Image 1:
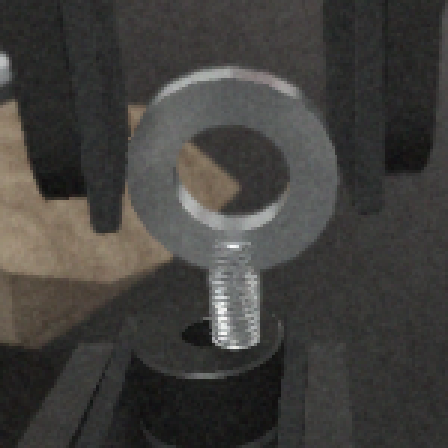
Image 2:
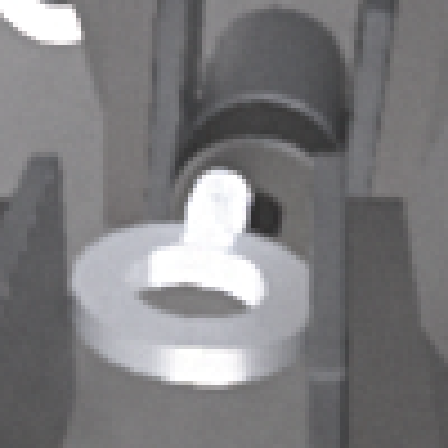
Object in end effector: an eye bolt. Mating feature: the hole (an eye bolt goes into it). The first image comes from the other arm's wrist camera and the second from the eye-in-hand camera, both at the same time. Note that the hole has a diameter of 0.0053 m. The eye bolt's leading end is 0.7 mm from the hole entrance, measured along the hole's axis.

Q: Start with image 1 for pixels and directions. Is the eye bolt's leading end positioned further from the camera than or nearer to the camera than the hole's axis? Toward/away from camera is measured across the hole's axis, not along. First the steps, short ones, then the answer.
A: Image 1: tip at (235, 338), hole at (207, 331)
Image 2: tip at (222, 196), hole at (254, 218)
Let g be the gap along the axis, d the offset away from image 1's camera, and s the offset to the right in image 1
s ≈ 2.8 mm
In image 1 it looks -0.9 mm out along the axis: 0.84 g + 0.55 d - 0.01 s = -0.9
In image 2 it looks -1.5 mm out along the axis: 0.46 g + 0.88 d + 0.14 s = -1.5
Solving: g = 0.6 mm, d = -2.4 mm
Answer: nearer
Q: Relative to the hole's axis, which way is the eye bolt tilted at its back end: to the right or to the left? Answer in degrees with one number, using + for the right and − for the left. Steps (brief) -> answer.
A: Tip at (235, 338)
20 mm back along its center line: (232, 157)
If it were straight, that would be at (227, 157)
The difference has a component of 5.7 px to the right
At about 10.85 px/mm, that's 5.7 / 10.85 = 0.5 mm
Its back end leans asin(0.5 / 20) = 1° that way, so its tip points to the left
Answer: 1
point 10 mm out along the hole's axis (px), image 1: (202, 247)
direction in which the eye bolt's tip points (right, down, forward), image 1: [-0.01, 0.88, 0.48]
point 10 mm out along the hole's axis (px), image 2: (246, 271)
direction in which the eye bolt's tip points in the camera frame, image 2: [0.09, -0.34, 0.94]
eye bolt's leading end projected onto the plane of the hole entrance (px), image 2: (222, 192)
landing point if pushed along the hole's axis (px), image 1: (236, 343)
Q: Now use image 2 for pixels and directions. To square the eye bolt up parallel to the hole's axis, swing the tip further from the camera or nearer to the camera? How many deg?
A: 0°
